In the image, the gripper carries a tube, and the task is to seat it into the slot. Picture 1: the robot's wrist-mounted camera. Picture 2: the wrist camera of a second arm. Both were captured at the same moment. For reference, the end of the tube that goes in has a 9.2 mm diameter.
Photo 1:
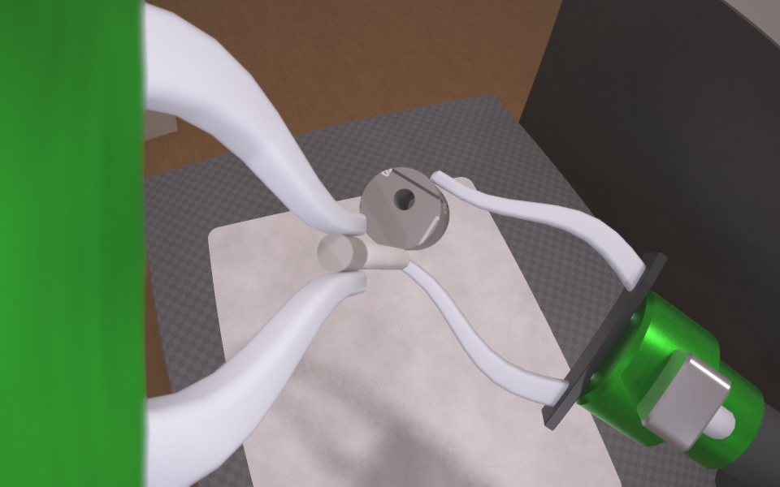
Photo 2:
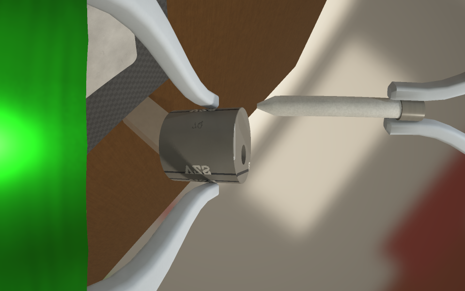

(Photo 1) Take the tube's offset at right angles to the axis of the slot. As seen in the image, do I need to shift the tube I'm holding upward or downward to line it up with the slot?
upward
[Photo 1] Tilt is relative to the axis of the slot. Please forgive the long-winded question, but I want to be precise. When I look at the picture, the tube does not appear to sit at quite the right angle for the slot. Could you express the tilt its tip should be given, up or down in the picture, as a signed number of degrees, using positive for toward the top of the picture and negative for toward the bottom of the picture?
+2°
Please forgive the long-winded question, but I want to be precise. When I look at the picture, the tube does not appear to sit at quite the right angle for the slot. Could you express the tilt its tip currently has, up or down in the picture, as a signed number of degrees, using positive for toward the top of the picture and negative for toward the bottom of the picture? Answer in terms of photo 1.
-2°
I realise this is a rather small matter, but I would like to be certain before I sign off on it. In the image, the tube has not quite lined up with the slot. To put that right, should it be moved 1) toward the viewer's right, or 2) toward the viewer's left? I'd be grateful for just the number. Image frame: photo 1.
2
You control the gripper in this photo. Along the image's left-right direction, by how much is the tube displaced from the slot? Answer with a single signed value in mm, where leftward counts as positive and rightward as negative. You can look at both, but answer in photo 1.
-2 mm
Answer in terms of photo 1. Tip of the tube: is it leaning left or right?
Right.
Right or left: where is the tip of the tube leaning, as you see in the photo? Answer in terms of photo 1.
right
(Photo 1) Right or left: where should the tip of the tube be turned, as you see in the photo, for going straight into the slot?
left
